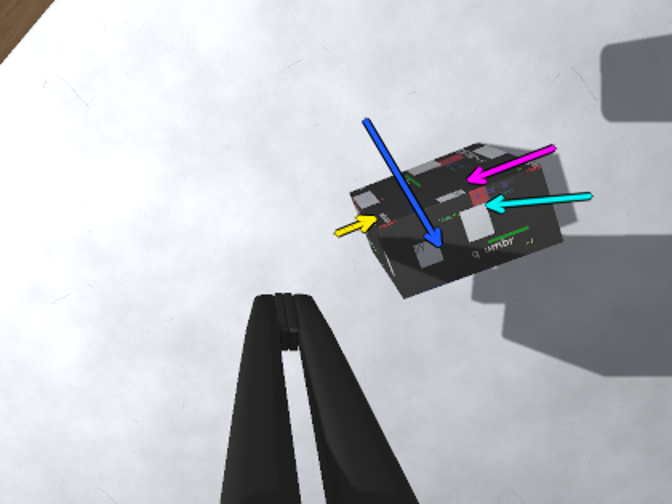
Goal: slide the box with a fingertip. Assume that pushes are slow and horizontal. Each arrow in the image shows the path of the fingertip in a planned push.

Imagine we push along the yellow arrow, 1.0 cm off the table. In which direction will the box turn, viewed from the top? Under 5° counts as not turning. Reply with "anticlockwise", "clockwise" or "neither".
neither
